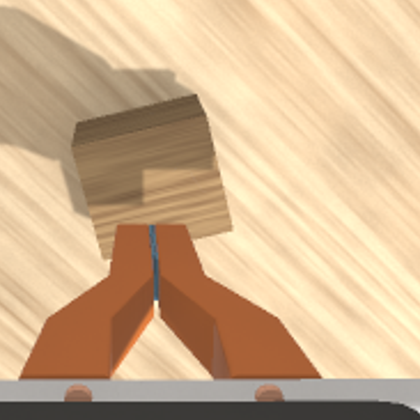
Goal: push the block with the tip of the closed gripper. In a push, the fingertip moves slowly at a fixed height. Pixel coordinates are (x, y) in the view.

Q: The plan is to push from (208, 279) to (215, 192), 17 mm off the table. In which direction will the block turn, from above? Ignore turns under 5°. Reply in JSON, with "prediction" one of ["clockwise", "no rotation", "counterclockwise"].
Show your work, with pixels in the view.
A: In the view, it goes mostly up.
The center of mass is at (151, 174). Projected to the push's height, it's at (152, 180).
The push's line passes right of the center of mass.
Pushing up, right of the center of mass, turns it counterclockwise.
Answer: {"prediction": "counterclockwise"}
